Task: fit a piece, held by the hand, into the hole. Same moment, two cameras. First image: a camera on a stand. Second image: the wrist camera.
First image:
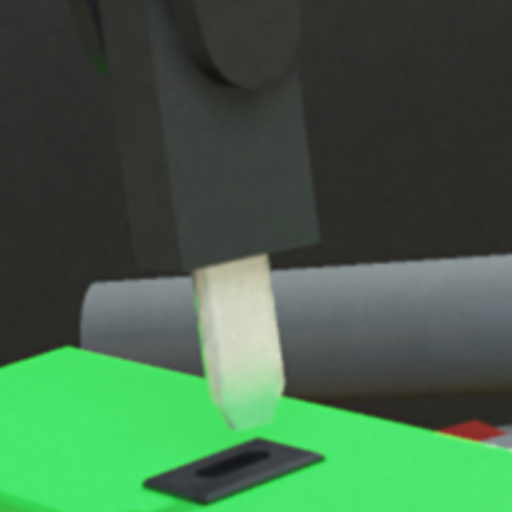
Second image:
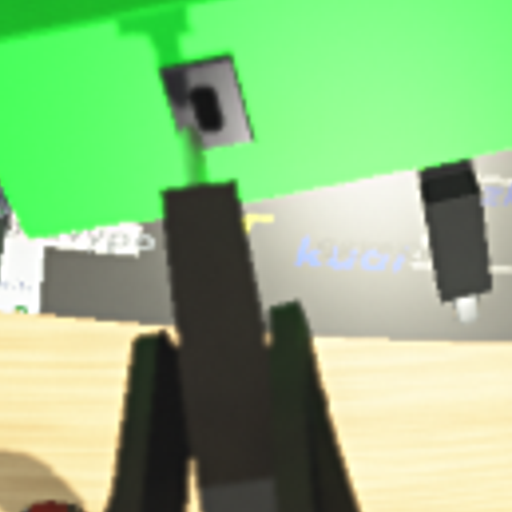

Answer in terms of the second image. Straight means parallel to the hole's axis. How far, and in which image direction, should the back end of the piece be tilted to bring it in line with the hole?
4° to the left
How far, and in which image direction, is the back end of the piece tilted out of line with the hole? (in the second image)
4° to the right
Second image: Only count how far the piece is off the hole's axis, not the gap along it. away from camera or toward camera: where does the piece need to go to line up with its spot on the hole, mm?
toward camera, 1.2 mm
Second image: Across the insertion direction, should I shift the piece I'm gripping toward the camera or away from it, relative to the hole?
I should shift it toward the camera.
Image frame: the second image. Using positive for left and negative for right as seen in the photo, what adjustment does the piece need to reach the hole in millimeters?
-2.3 mm
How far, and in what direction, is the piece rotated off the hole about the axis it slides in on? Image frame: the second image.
8 degrees clockwise
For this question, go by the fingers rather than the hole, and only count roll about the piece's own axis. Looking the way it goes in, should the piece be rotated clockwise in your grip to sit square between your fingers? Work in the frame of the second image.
No
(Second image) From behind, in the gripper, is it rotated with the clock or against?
with
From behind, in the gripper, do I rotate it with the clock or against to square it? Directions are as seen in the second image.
against
